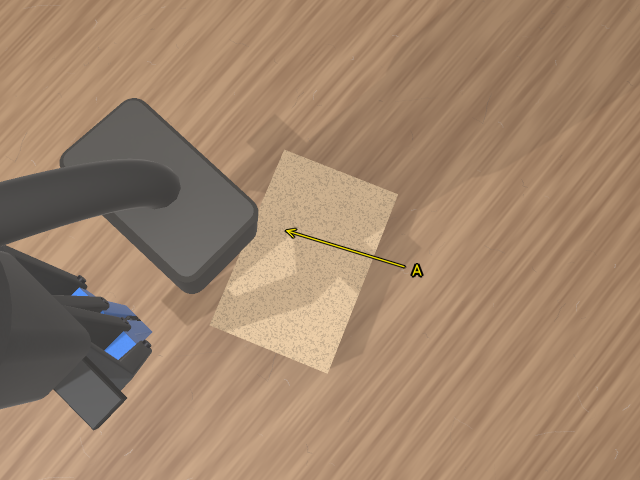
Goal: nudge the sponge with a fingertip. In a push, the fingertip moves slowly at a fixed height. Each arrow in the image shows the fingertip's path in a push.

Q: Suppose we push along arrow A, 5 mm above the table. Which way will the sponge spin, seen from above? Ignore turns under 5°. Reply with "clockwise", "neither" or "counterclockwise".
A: counterclockwise
